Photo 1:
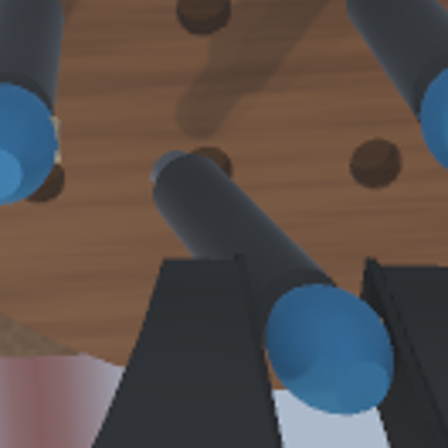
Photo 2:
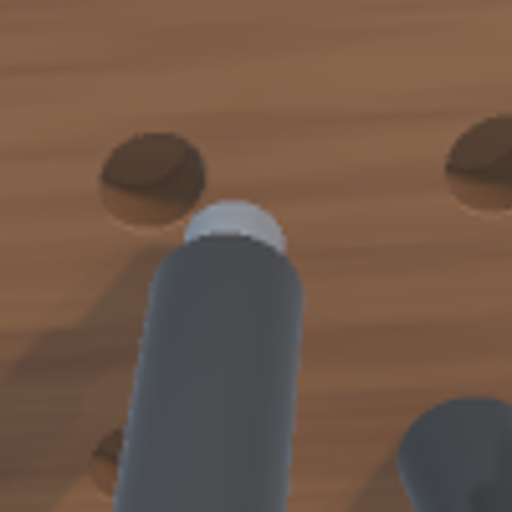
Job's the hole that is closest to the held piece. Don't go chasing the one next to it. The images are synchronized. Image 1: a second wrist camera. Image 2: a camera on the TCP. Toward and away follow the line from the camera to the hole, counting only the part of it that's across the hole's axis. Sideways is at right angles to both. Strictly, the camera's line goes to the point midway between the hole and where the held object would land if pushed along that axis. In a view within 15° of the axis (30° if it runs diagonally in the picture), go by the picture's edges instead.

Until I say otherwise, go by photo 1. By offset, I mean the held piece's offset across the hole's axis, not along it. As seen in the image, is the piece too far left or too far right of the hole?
Too far left

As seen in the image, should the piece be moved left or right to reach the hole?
Right

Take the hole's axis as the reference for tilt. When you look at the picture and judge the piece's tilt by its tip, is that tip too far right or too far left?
The tip is too far left.

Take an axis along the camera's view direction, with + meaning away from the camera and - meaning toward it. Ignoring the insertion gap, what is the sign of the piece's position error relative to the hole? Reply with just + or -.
-

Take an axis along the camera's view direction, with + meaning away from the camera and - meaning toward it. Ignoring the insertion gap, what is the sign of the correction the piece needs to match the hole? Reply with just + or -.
+

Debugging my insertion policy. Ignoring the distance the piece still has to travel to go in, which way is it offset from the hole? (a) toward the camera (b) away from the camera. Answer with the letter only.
a
